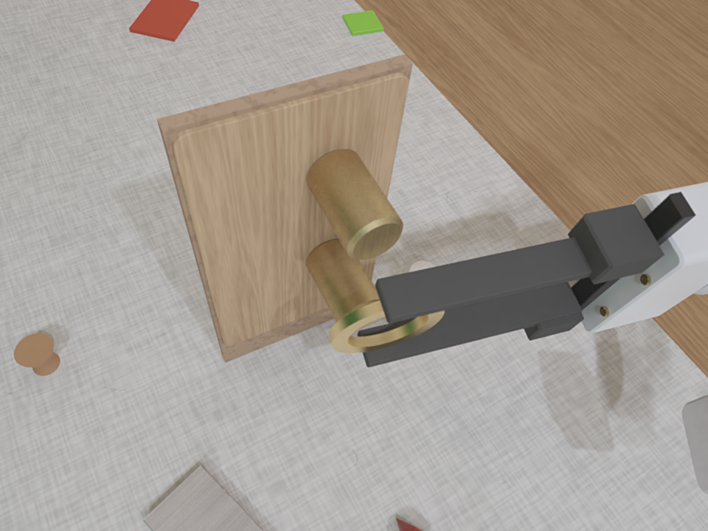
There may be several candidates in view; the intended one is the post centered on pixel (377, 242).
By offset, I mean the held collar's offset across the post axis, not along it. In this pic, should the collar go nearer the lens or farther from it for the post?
Nearer
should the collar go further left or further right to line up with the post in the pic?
further right
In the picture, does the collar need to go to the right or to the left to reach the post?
It needs to go to the right.
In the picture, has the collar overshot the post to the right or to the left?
It has overshot to the left.
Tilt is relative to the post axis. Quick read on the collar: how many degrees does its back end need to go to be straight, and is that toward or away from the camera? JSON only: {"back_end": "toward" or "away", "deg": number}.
{"back_end": "toward", "deg": 2}
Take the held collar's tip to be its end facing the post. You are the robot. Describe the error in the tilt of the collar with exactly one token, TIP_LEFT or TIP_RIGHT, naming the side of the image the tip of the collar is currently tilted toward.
TIP_RIGHT
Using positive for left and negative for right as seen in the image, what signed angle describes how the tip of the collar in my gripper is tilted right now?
-11°
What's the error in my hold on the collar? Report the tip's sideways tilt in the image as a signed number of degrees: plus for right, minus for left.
11°
